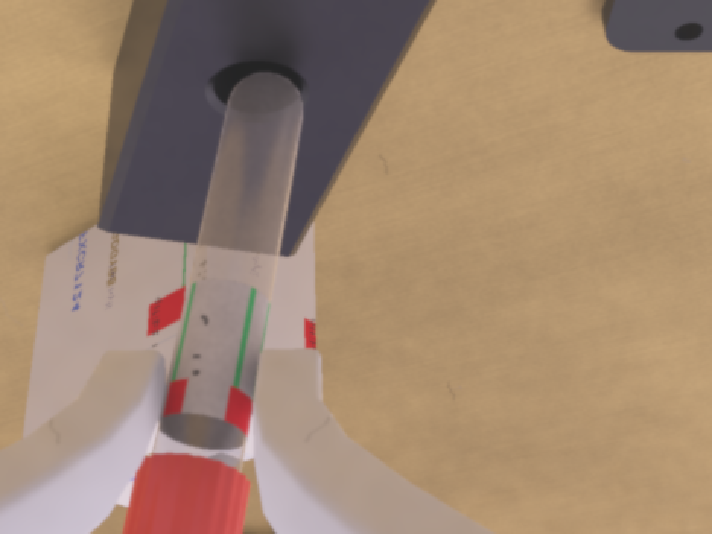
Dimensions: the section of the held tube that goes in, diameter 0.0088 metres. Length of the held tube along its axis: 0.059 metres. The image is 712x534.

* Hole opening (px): (257, 92)

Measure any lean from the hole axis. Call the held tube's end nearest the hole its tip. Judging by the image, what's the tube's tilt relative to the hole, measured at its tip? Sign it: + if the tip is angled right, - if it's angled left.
9°

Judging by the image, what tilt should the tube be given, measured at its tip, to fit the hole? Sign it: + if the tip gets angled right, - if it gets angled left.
-9°
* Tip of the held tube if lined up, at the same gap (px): (257, 94)
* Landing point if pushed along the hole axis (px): (271, 78)
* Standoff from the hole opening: 0 mm
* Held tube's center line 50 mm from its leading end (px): (188, 501)
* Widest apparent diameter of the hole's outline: 90 px
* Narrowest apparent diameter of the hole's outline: 54 px

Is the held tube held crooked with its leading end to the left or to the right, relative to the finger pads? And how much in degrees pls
Right, 9 deg

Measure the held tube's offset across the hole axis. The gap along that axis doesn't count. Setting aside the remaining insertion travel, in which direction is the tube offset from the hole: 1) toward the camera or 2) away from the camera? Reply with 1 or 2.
1

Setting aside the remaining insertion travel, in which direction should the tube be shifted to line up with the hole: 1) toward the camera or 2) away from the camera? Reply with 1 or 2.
2
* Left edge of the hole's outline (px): (212, 92)
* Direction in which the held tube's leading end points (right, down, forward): [0.15, -0.78, 0.61]
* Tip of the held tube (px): (271, 80)
